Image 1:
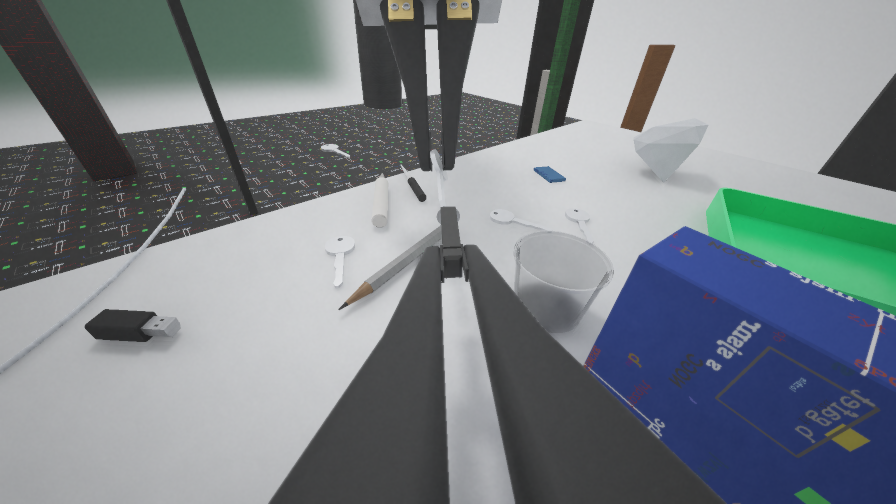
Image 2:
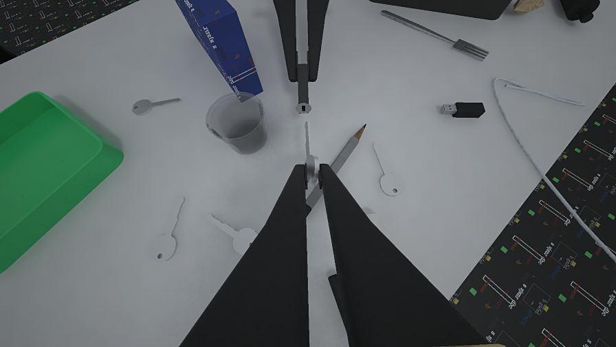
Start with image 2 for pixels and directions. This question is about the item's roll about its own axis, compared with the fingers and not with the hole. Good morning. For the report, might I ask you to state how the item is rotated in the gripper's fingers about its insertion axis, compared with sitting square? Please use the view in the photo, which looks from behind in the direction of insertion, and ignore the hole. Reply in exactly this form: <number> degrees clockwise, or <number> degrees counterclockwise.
23 degrees clockwise
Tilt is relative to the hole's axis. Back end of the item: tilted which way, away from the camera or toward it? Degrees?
Toward the camera, 10°
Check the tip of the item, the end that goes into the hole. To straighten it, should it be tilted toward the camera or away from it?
Toward the camera
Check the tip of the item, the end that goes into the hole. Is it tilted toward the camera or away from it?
Away from it
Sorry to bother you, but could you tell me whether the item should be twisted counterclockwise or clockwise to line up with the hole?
Counterclockwise
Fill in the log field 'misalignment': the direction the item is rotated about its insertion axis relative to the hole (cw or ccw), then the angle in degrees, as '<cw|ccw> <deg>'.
cw 23
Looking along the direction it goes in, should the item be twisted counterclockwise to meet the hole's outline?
Yes.
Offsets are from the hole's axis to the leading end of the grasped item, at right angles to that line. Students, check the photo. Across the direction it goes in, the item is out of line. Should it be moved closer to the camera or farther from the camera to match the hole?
Closer
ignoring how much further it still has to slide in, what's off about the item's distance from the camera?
it's too far
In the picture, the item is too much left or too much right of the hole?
Too much right
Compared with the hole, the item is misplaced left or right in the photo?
Right
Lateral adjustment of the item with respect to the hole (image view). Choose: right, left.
Left
